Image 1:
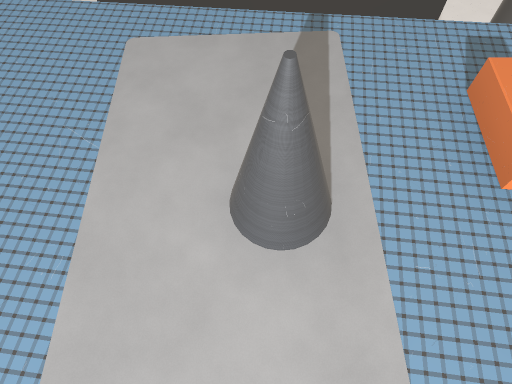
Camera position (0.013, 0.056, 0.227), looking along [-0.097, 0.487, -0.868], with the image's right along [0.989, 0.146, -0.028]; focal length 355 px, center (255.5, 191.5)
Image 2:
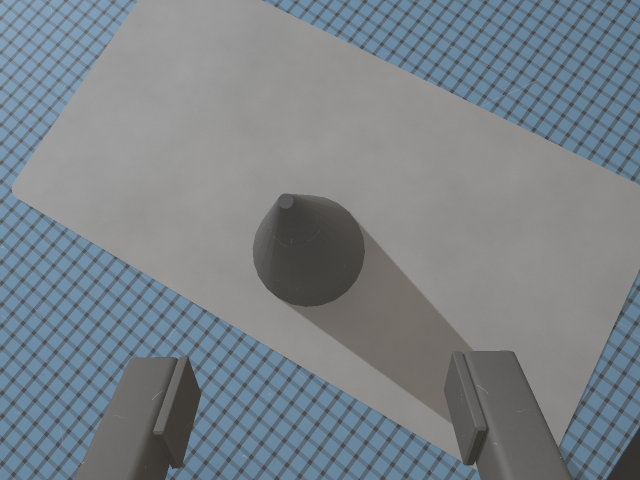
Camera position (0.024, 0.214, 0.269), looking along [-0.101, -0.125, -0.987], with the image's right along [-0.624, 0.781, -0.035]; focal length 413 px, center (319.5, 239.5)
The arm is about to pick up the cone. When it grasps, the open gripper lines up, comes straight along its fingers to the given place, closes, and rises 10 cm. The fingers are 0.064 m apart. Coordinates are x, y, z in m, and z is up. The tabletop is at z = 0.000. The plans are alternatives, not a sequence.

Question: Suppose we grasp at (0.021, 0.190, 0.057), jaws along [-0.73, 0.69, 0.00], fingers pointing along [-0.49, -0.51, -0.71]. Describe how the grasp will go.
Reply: It slips out as the fingers close.

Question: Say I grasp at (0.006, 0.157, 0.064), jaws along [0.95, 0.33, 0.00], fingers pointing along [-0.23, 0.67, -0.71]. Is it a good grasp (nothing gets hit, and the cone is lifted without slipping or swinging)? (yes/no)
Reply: no
